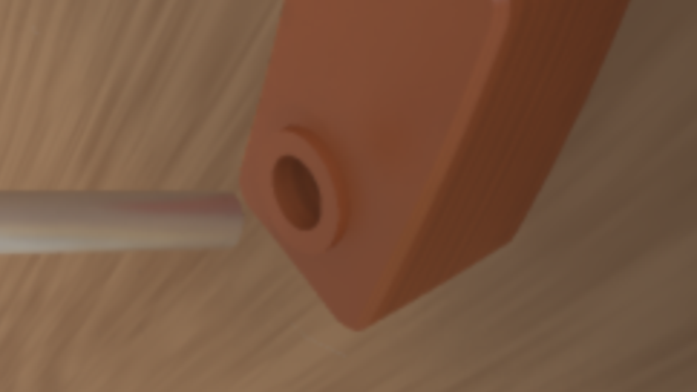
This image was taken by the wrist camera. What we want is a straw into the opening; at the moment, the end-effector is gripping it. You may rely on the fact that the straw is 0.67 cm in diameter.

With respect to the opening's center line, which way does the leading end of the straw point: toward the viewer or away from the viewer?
away
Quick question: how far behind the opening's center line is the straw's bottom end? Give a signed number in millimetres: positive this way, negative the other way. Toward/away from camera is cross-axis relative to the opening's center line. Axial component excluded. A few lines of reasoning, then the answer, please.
Leading end at (226, 219), opening at (296, 193)
Gap along the axis ≈ 12.0 mm
Pushed straight in, it lands at (300, 186)
Its miss has a component of 6.2 px toward the viewer
Scale that way ≈ 4.62 px/mm
Offset = 6.2 / 4.62 = 1.3 mm
Answer: -1.3
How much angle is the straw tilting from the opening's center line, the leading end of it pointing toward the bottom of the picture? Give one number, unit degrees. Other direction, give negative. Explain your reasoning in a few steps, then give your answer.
Leading end at (226, 219)
20 mm back along its center line: (78, 221)
If it were straight, that would be at (85, 279)
The difference has a component of 56.3 px toward the top of the picture
At about 9.18 px/mm, that's 56.3 / 9.18 = 6.1 mm
Its rear end leans asin(6.1 / 20) = 18° that way, so its leading end points toward the bottom of the picture
Answer: 18
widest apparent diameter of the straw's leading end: 58 px
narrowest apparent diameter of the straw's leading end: 31 px
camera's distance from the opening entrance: 12.8 cm
